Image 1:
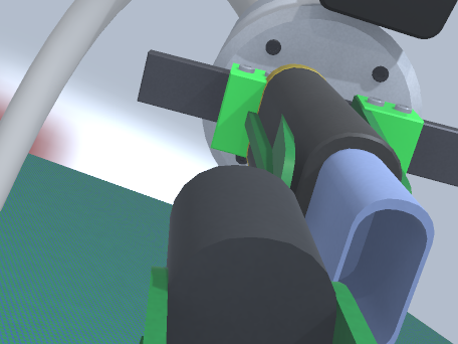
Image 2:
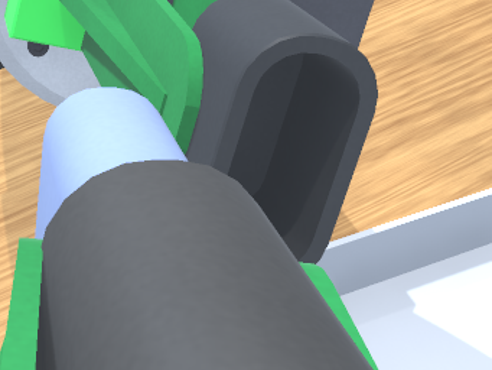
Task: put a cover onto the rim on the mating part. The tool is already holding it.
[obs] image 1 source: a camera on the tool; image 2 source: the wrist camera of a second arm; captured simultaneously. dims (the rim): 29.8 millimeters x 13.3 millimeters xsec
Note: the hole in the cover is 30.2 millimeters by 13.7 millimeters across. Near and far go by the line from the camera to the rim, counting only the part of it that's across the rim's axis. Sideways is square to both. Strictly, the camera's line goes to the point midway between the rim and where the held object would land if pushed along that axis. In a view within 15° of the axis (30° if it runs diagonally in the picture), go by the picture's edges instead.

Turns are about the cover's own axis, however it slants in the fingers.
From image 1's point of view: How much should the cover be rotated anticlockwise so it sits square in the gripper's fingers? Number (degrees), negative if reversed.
-0.7

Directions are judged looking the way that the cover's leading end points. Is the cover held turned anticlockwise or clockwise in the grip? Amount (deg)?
Anticlockwise, 0.7 degrees

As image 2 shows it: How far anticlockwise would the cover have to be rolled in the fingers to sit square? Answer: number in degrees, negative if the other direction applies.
+0.7
